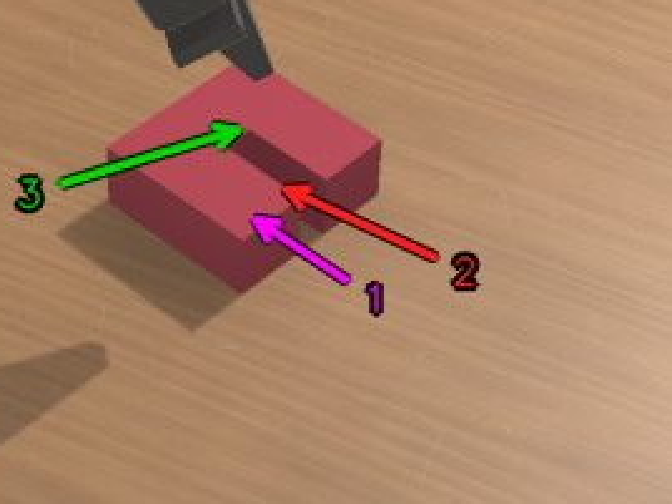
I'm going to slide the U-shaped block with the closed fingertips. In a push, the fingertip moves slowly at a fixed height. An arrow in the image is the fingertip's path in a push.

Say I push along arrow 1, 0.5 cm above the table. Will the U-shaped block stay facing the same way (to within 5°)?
No.
